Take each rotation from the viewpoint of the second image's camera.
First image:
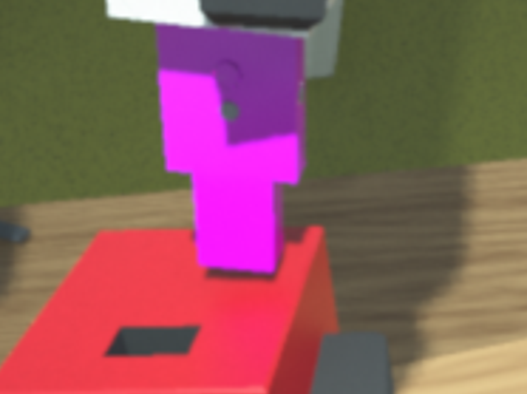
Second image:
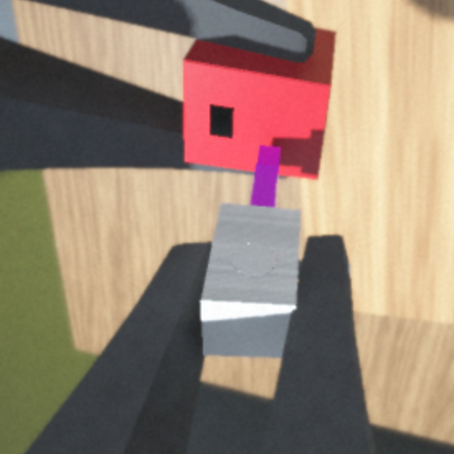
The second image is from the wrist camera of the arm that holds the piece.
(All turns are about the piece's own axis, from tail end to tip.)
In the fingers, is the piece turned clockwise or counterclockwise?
clockwise
